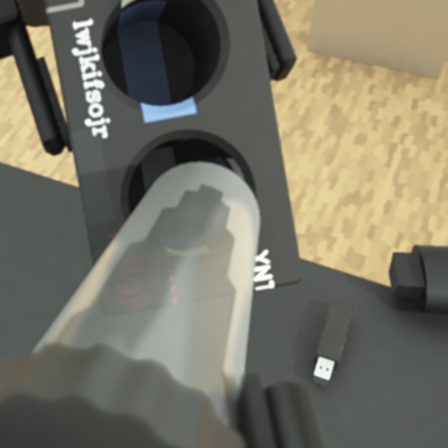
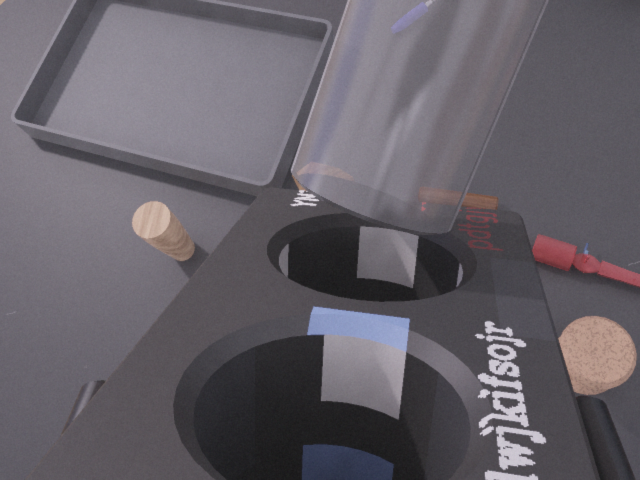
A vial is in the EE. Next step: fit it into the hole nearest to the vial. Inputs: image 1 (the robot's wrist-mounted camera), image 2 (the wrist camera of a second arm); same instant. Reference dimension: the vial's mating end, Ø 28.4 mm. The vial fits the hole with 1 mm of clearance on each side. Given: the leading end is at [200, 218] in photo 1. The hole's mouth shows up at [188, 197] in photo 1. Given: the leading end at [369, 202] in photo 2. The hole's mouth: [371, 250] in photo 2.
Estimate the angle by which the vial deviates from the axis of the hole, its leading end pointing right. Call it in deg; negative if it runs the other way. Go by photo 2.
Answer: -16
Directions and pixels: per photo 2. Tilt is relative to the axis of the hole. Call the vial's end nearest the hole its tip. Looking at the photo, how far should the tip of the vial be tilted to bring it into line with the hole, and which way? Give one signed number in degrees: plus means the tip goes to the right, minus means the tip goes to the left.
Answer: 16°
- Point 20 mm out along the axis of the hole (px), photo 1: [199, 202]
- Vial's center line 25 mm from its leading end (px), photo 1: [187, 250]
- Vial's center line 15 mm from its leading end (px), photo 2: [401, 117]
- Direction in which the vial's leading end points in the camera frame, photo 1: [0.26, -0.25, 0.93]
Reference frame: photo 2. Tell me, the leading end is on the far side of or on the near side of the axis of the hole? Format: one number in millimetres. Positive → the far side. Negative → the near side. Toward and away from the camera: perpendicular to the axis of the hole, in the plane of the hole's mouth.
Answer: 5
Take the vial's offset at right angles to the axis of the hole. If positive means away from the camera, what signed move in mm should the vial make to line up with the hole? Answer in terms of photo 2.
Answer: -5 mm
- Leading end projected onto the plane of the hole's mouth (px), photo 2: [366, 238]
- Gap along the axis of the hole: 7 mm
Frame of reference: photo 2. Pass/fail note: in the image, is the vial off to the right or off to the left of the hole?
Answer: Off to the left
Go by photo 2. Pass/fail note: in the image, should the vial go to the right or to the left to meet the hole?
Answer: To the right
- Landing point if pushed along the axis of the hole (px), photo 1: [196, 215]
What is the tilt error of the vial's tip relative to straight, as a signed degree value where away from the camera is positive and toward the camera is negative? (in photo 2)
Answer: -7°
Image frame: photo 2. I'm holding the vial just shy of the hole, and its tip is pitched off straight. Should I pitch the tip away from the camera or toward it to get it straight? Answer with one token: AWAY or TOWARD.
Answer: AWAY
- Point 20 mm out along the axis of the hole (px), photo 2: [380, 131]
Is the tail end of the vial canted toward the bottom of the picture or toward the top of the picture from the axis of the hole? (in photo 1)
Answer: Down
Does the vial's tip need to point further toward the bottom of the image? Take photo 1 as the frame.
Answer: Yes
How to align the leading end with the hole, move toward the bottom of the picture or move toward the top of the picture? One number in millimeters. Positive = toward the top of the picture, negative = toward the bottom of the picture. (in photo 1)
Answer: 5
